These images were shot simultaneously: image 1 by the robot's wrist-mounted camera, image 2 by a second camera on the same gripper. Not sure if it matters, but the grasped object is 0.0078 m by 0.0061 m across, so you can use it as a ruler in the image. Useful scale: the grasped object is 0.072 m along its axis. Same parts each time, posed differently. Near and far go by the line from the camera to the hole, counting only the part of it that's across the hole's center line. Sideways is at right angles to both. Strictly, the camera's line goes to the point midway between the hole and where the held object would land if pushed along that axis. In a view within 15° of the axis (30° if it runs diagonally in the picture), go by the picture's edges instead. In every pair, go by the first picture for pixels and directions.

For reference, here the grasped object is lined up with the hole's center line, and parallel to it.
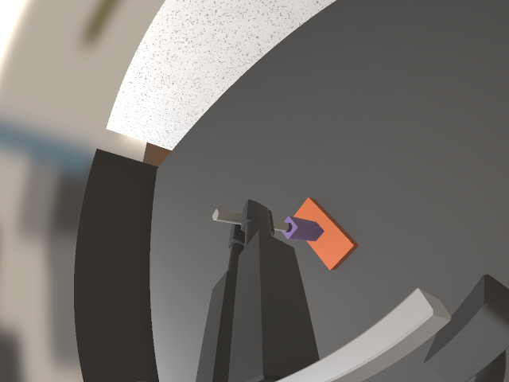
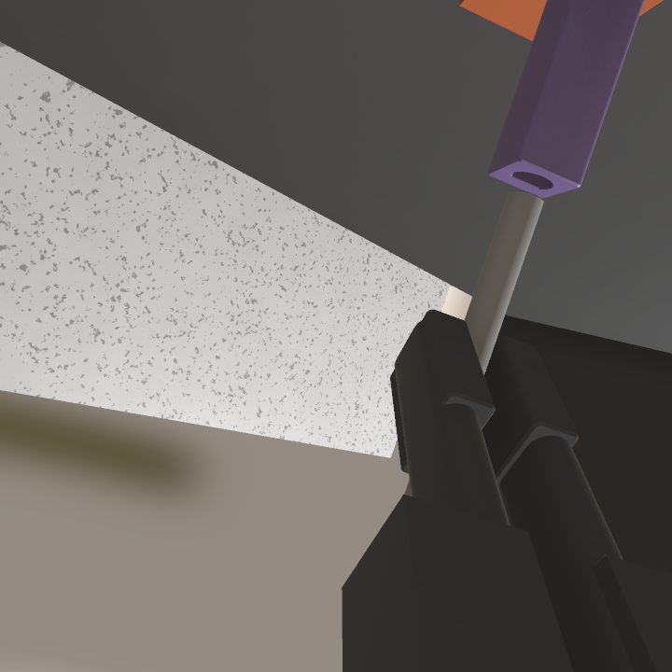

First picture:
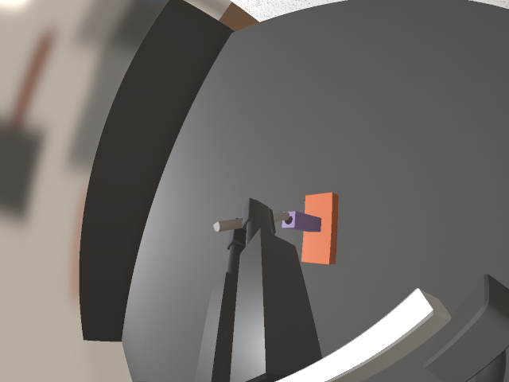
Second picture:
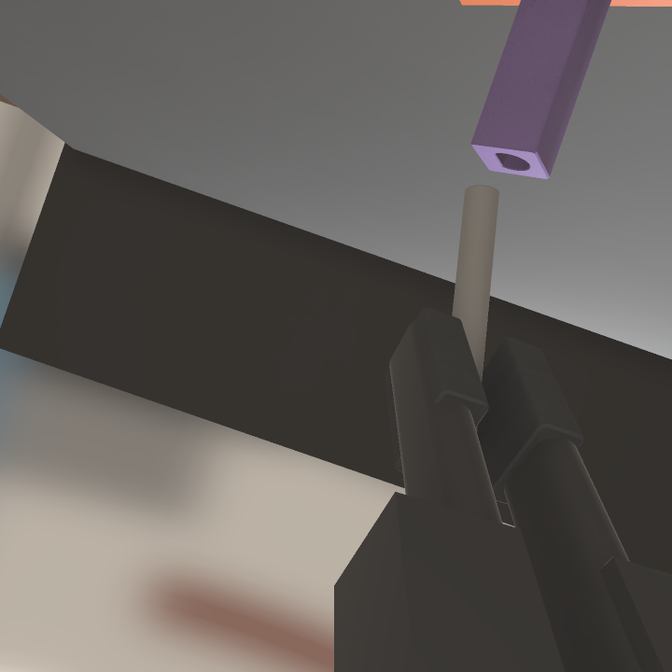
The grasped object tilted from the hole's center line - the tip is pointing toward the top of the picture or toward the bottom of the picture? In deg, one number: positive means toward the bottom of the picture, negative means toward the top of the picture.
-14

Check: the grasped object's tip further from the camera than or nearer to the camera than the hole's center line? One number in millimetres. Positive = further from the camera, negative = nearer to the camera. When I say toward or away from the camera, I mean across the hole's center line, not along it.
-4.0

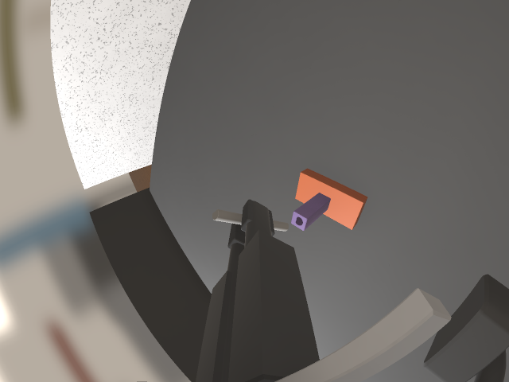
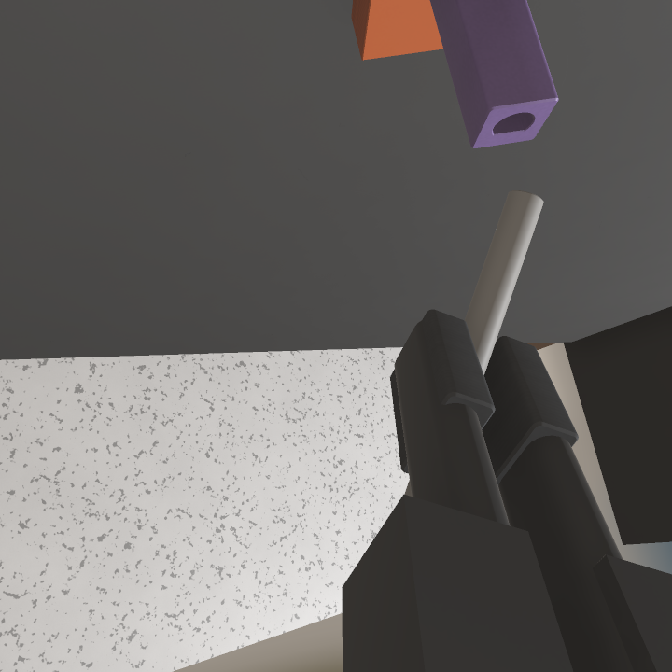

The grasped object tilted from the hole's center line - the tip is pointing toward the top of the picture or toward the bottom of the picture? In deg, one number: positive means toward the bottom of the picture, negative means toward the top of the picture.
27

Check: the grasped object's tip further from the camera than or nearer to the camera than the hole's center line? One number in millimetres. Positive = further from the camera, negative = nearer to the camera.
1.7

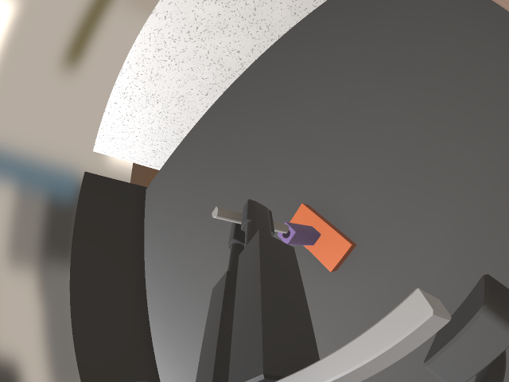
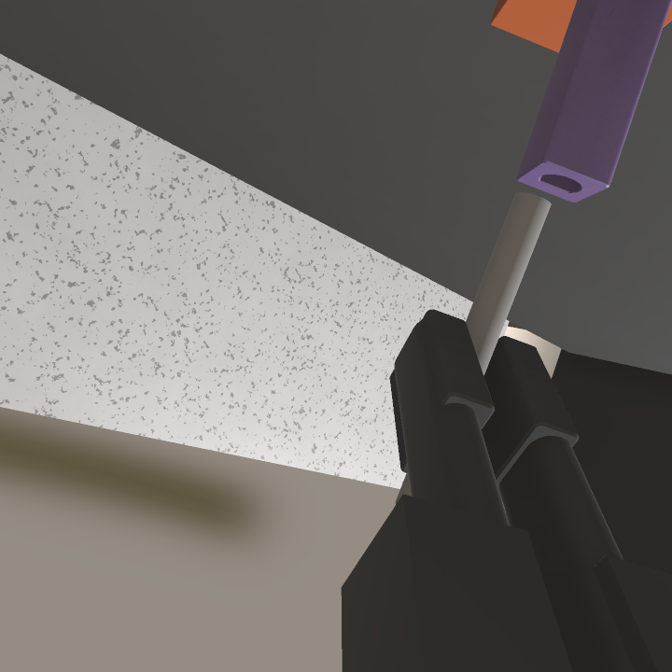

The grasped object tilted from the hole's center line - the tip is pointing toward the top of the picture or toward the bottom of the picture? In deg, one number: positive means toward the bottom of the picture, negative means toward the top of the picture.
3

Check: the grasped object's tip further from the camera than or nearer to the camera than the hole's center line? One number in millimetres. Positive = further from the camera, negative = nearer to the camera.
-3.1

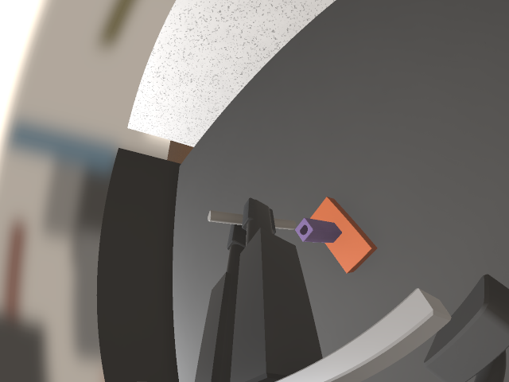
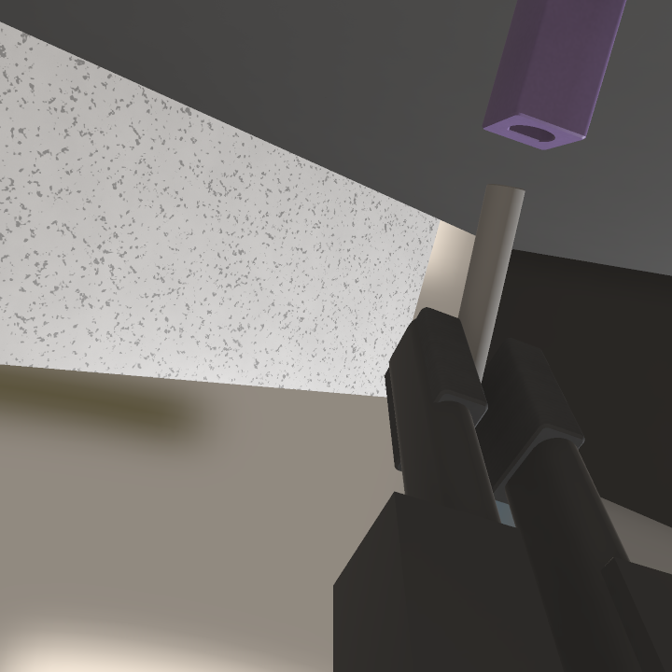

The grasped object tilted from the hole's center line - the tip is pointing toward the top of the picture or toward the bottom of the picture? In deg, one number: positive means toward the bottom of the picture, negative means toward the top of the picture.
-2

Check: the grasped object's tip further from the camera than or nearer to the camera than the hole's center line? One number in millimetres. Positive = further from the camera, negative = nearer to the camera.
3.1
